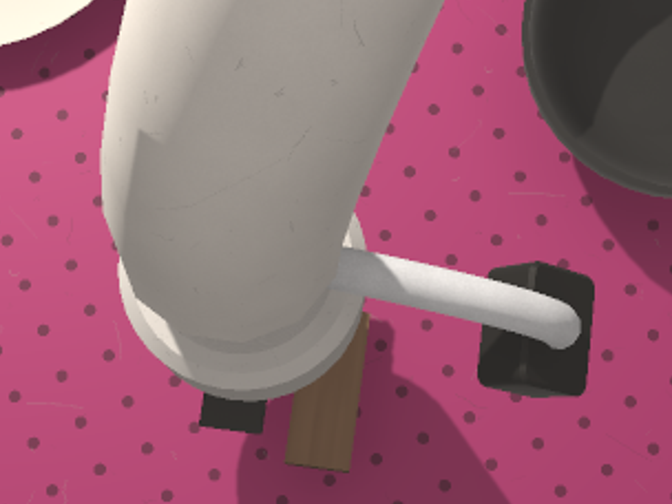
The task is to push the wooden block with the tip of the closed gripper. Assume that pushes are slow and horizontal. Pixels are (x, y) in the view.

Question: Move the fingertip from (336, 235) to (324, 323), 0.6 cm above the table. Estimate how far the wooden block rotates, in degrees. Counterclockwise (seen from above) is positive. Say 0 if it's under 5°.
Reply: 0
